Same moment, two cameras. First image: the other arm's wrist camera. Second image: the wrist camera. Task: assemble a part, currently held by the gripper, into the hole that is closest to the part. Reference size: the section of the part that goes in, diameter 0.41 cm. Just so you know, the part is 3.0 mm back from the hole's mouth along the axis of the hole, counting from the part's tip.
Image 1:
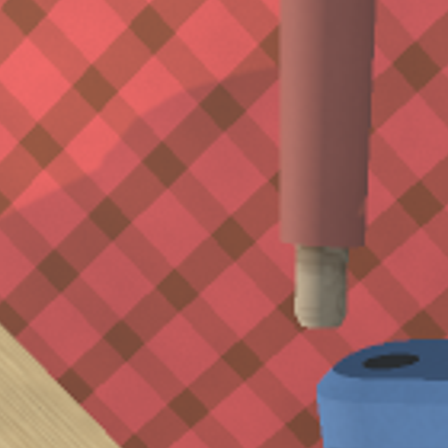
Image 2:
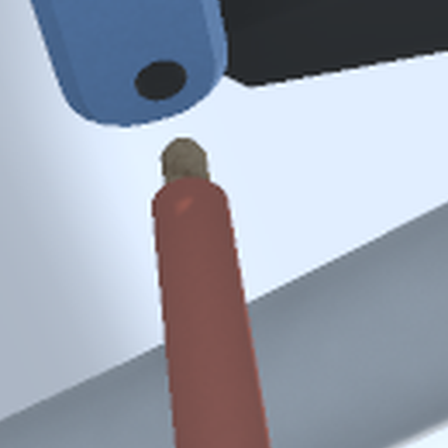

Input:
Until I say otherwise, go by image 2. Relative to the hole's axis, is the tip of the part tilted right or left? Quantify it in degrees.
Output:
8.9 deg right
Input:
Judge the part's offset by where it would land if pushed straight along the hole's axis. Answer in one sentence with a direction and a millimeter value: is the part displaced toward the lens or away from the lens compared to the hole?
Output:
It is displaced 5.9 mm away from the lens.
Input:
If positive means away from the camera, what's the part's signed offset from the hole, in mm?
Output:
+5.9 mm
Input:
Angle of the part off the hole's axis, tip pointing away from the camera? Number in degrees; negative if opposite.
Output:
5.9
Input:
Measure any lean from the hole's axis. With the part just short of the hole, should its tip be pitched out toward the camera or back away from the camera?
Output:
Out toward the camera
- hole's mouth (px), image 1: (390, 361)
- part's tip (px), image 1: (320, 325)
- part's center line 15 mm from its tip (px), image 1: (325, 144)
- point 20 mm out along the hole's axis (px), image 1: (359, 120)
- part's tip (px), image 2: (182, 150)
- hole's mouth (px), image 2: (161, 80)
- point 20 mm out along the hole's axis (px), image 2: (225, 252)
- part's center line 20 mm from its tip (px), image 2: (205, 317)
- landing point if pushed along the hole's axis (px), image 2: (173, 126)
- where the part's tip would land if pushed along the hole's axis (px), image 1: (325, 360)
